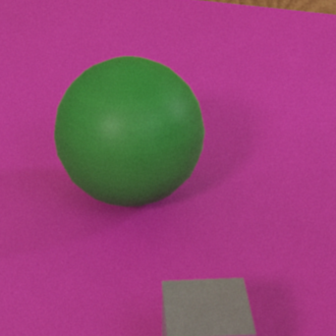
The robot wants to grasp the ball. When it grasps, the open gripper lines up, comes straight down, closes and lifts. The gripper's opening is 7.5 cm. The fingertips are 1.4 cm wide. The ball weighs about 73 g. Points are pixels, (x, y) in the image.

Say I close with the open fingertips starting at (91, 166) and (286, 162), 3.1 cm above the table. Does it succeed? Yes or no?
No
